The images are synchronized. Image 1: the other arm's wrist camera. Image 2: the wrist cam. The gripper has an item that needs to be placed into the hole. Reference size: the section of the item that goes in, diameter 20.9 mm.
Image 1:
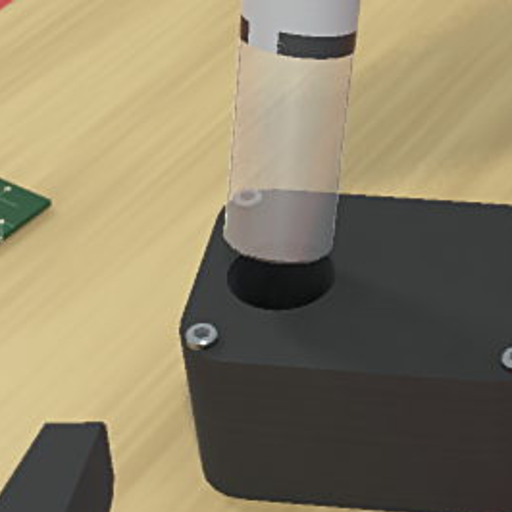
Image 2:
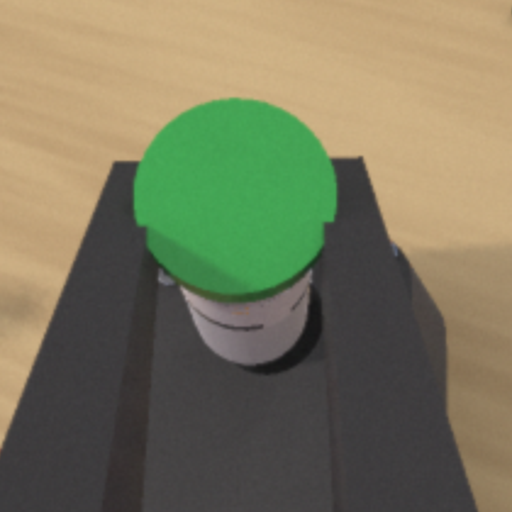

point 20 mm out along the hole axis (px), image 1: (273, 191)
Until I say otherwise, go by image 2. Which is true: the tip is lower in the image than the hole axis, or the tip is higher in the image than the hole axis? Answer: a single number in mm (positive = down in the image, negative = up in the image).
0.2
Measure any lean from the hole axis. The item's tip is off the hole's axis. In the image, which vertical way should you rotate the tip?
Down
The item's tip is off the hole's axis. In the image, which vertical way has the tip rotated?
Up
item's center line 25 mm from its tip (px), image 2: (246, 282)
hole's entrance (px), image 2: (269, 320)
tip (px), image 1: (278, 244)
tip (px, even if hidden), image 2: (250, 309)
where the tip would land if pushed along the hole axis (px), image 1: (281, 278)
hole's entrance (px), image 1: (281, 274)
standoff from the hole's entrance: 8.5 mm
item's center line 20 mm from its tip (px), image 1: (287, 144)
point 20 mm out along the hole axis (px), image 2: (235, 289)
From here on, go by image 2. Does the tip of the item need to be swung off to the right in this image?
Yes.
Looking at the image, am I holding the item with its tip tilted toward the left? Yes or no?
Yes
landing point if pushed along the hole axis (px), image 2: (264, 321)
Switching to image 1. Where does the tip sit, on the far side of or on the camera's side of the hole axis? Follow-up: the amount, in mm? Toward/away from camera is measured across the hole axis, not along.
1.1 mm to the camera's side
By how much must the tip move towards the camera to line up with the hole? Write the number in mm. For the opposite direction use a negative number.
-1.1
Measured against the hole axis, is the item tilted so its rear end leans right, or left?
right
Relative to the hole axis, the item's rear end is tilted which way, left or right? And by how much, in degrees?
10 deg right
